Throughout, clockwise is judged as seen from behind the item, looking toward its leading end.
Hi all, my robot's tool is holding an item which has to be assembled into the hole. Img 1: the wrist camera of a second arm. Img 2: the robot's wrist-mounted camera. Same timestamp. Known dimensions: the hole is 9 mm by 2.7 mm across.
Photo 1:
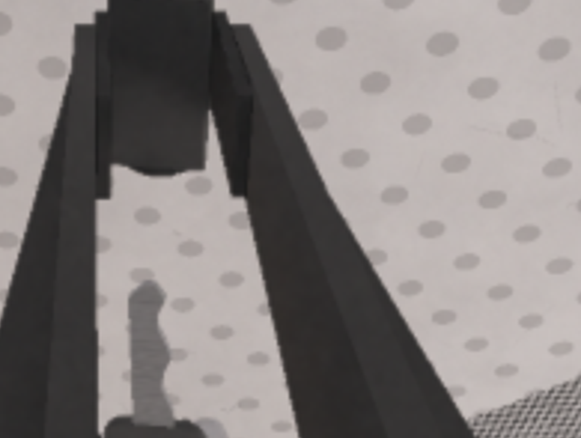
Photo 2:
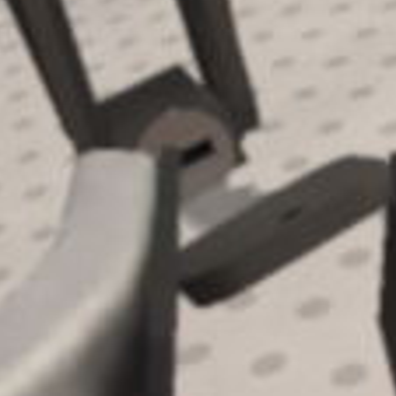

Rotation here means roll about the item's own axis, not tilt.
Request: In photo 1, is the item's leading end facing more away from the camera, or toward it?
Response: Toward
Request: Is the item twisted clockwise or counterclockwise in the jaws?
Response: Counterclockwise
